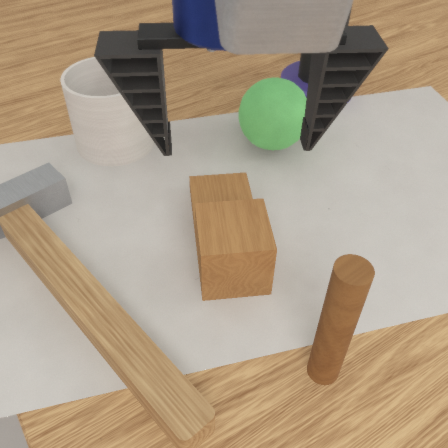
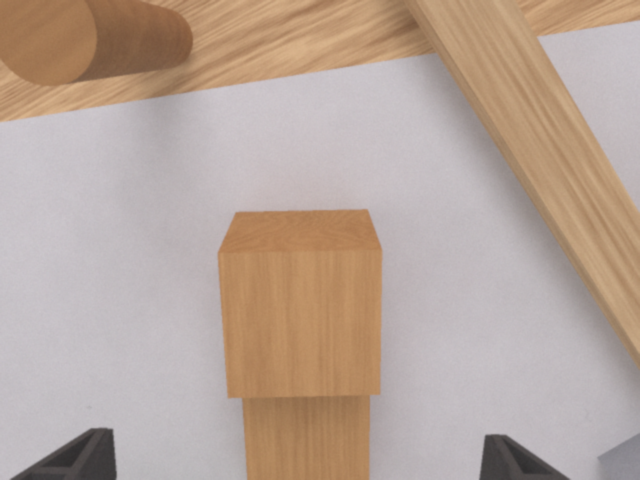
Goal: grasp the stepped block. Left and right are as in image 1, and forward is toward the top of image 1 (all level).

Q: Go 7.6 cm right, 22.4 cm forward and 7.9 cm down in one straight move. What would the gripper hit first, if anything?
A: The ball
